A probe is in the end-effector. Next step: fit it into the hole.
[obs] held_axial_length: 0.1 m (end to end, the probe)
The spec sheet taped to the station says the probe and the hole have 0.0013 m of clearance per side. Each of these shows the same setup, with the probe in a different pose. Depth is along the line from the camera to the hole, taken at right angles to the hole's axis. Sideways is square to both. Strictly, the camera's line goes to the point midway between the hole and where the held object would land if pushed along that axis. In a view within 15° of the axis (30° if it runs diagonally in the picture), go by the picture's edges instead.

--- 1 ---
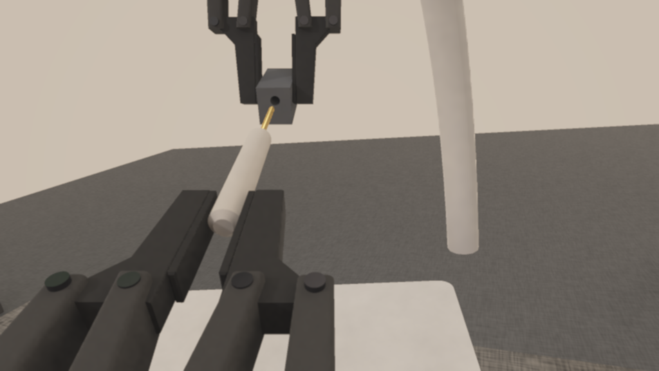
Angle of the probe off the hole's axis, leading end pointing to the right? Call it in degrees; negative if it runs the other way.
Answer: 0.0

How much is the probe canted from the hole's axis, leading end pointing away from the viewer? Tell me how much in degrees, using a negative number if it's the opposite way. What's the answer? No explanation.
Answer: 0.0

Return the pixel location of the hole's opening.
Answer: (275, 100)

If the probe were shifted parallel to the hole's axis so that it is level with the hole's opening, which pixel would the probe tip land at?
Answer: (275, 100)

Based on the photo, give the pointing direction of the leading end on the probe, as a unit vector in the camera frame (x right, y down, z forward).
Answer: [0.01, -0.51, 0.86]

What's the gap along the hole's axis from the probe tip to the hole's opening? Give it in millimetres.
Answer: 8.8 mm

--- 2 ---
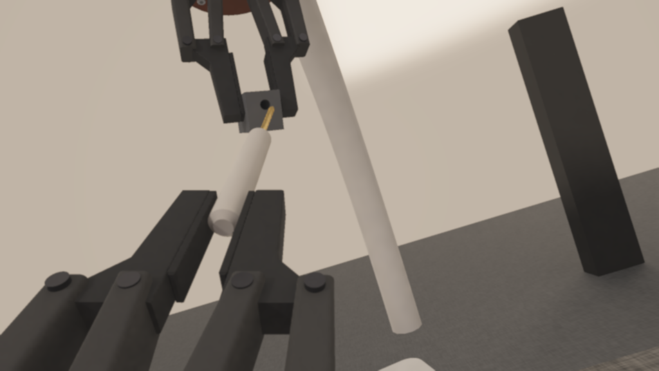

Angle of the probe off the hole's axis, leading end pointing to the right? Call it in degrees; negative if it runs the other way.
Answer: 19.7

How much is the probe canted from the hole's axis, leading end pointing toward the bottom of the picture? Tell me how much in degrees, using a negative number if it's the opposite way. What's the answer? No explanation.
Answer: -23.2

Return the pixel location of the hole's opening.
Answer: (265, 104)

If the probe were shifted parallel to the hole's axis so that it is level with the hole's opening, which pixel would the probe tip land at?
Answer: (272, 106)

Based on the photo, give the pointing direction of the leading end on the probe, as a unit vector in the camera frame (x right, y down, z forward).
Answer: [0.01, -0.51, 0.86]

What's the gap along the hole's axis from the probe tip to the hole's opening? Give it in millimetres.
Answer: Can't tell exactly from nearly end-on: roughly 0 to 8 mm. A look from the side would settle it.

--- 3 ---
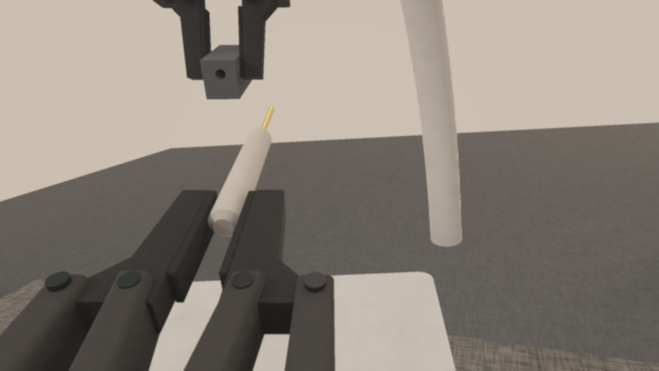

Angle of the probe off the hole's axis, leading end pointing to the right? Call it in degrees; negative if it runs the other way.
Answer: 0.0

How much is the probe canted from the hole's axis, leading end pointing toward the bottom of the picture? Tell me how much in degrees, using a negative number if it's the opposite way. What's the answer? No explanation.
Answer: 0.0

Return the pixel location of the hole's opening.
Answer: (220, 74)

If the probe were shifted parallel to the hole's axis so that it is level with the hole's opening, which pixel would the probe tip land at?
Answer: (275, 99)

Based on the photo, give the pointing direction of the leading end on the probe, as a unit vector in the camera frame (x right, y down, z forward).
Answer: [0.01, -0.51, 0.86]

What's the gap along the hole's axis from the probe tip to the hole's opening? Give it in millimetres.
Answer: 11.1 mm

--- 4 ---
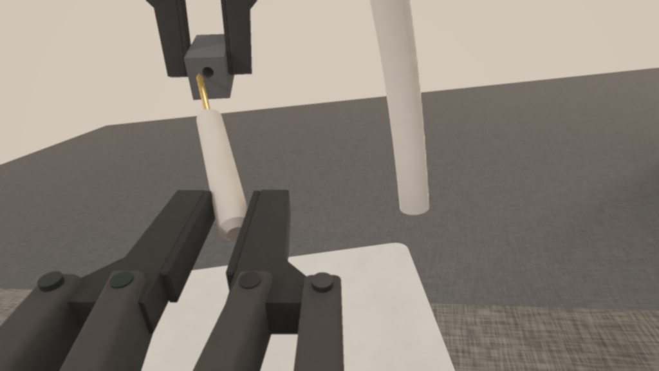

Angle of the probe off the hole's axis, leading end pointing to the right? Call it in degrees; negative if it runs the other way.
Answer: -14.4

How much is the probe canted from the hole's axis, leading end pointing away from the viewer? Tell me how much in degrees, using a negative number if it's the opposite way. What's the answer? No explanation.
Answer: -0.7

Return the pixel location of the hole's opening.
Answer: (208, 72)

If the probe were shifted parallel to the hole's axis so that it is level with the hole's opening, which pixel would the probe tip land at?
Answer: (198, 73)

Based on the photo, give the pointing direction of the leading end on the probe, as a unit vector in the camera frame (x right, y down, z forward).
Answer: [-0.34, -0.65, 0.68]

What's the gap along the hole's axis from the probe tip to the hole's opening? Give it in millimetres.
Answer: 0.2 mm

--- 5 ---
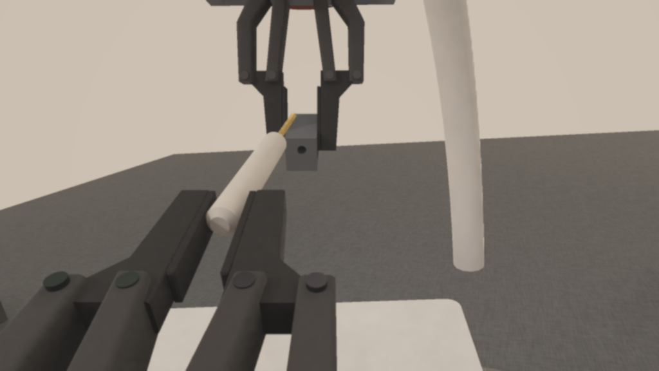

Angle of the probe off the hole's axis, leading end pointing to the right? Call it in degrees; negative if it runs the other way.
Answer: 7.1

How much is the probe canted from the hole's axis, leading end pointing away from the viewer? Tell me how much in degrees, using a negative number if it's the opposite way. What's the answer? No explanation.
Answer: 0.0

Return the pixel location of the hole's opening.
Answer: (301, 150)

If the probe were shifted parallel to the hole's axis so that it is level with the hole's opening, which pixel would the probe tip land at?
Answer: (296, 108)

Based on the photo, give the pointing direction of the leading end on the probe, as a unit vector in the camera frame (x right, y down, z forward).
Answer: [0.13, -0.47, 0.87]

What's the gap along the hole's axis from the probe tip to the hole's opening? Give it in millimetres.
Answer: 7.8 mm

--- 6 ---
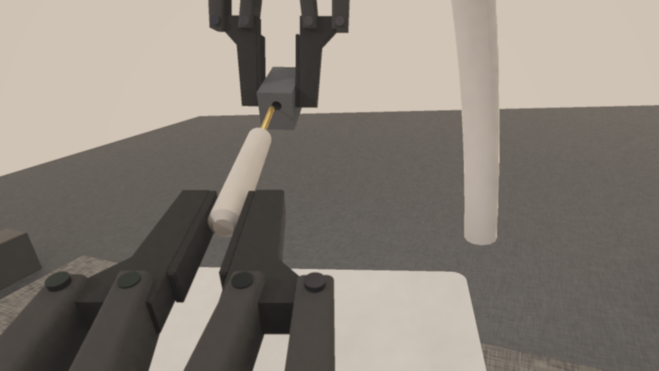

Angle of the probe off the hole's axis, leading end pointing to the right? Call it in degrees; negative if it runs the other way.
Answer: -1.5

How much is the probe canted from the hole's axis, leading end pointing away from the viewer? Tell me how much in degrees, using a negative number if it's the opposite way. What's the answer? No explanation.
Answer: 5.8

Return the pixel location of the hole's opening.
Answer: (276, 106)

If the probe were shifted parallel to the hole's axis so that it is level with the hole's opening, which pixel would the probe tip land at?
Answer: (272, 106)

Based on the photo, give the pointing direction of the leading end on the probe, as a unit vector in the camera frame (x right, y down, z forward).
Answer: [0.01, -0.51, 0.86]

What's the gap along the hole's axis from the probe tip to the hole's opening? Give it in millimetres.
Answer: 0.2 mm

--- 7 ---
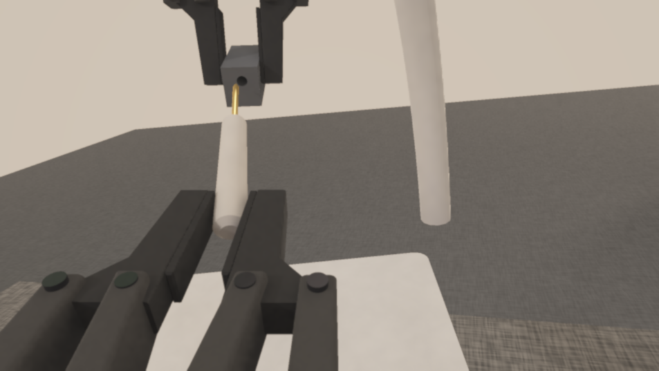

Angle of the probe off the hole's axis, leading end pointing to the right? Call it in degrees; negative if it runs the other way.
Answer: -6.8

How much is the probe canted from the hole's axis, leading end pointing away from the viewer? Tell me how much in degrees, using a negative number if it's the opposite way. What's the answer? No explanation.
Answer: -1.6

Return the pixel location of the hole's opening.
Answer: (242, 81)

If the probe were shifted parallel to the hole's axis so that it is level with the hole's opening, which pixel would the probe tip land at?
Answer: (236, 81)

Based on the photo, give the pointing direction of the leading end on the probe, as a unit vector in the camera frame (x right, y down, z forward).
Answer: [-0.17, -0.62, 0.77]

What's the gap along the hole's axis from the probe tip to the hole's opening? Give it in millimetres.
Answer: 3.3 mm

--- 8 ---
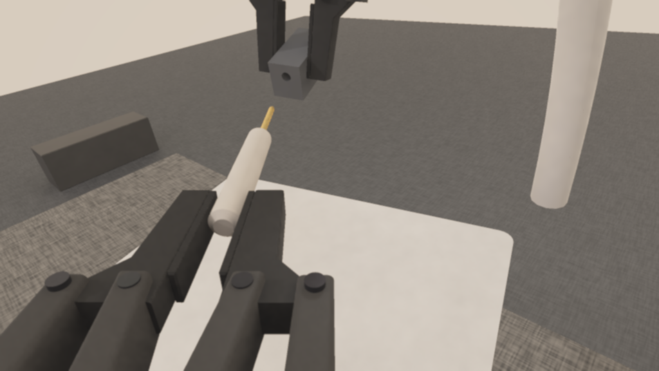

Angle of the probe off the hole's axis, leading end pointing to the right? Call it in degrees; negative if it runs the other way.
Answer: -4.9

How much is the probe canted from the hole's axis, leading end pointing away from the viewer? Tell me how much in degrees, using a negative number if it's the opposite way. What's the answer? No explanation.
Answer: 26.0

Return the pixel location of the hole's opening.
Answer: (286, 77)

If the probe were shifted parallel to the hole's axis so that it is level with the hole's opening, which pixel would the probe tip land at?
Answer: (287, 87)

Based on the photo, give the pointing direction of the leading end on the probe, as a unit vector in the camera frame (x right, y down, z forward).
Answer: [0.01, -0.51, 0.86]

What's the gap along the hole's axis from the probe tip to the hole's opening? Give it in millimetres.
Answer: 17.7 mm
